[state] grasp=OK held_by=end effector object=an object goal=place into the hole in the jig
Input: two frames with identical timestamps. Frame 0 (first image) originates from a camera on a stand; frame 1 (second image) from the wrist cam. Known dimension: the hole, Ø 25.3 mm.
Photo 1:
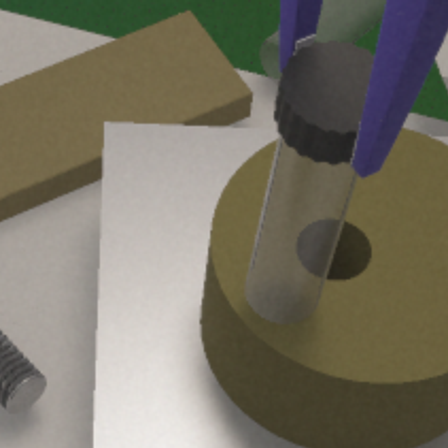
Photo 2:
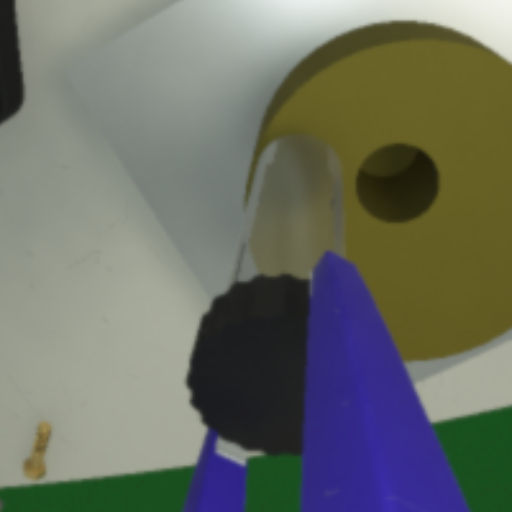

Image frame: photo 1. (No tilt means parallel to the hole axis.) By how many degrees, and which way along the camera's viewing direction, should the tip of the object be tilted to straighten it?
2° toward the camera
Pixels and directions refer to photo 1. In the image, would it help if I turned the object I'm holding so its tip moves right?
Yes
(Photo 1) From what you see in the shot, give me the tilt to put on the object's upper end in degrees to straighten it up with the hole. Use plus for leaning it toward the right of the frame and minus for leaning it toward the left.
-2°
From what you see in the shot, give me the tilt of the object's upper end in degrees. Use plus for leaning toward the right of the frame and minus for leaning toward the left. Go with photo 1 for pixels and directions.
2°
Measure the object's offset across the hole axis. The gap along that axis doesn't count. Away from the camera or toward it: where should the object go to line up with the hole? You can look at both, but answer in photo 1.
Away from it
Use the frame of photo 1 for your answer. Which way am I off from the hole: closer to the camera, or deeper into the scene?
Closer to the camera.
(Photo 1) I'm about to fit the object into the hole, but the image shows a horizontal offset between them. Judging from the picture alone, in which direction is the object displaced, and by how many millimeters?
Left, 13.3 mm.
